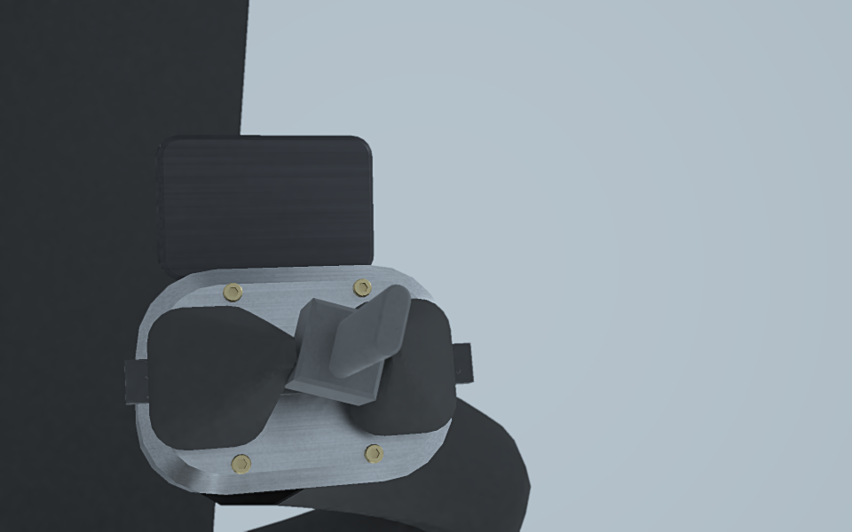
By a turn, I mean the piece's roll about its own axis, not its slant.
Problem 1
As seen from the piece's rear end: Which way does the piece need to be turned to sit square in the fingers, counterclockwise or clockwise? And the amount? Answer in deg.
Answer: 16.9° clockwise
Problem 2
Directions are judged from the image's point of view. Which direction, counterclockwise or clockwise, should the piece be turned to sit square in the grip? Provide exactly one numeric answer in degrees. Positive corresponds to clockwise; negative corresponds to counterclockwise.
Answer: -16.9
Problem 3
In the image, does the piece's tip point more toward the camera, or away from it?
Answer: Toward
